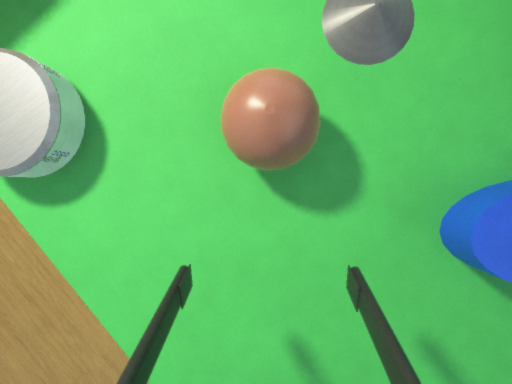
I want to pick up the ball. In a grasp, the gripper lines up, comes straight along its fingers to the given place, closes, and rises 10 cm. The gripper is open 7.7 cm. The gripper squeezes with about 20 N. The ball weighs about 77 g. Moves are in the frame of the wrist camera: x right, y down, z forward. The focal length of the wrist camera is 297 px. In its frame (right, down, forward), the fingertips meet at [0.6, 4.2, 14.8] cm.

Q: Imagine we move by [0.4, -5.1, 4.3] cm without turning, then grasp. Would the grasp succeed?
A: No.

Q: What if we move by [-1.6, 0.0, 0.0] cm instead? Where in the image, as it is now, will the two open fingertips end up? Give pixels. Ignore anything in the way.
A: [159, 275] and [313, 276]

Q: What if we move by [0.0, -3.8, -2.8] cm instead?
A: [177, 200] and [368, 199]

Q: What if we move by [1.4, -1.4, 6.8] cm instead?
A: [230, 229] and [337, 229]
